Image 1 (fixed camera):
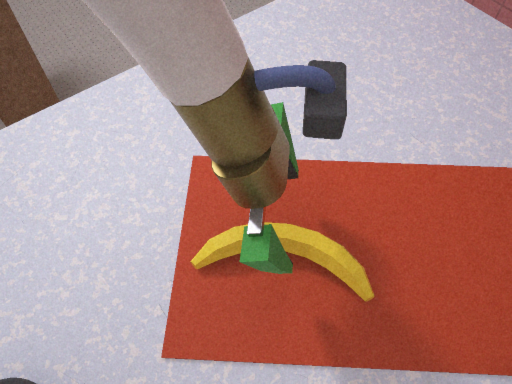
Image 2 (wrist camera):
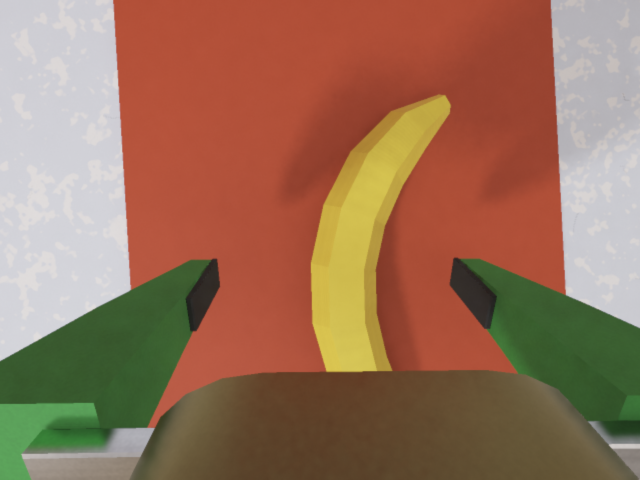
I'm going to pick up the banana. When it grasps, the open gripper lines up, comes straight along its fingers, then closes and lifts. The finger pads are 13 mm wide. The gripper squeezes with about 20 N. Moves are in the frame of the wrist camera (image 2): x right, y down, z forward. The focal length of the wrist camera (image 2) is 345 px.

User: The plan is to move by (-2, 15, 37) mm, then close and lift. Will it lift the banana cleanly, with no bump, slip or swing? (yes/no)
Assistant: yes

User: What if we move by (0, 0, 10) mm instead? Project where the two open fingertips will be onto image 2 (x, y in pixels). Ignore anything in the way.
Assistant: (225, 270) and (442, 269)

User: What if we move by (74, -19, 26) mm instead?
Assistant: (385, 228) and (580, 228)
